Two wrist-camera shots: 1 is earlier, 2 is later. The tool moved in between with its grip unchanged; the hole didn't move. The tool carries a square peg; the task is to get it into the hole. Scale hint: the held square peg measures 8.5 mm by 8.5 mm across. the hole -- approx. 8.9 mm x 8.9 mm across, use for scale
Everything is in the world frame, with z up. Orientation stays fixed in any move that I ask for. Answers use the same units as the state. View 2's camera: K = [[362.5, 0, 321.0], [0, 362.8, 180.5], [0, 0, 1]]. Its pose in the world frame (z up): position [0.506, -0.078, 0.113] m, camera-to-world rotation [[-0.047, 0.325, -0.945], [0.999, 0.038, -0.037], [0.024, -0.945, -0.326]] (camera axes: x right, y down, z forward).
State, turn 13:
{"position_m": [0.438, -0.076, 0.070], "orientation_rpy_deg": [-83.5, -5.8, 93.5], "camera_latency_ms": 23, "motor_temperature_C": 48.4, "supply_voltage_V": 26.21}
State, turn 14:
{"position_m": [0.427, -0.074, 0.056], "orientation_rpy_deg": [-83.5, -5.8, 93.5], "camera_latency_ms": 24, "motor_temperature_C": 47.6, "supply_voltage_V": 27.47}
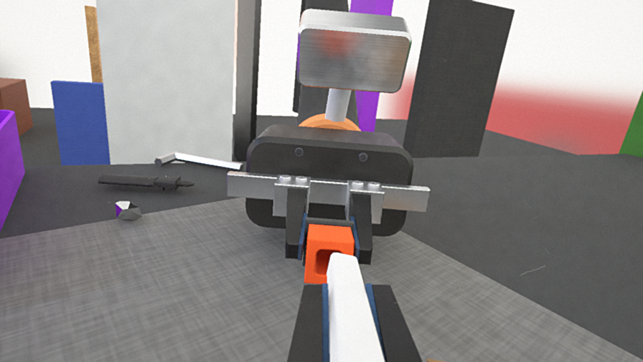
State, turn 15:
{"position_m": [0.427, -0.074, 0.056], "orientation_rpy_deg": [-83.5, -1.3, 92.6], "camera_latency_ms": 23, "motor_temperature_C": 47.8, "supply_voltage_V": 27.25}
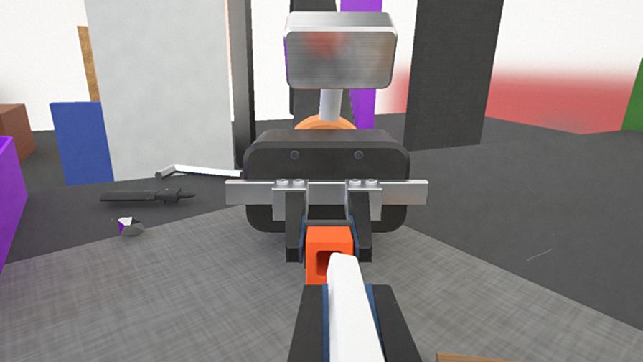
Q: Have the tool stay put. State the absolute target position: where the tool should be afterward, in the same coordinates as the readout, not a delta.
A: [0.427, -0.074, 0.056]
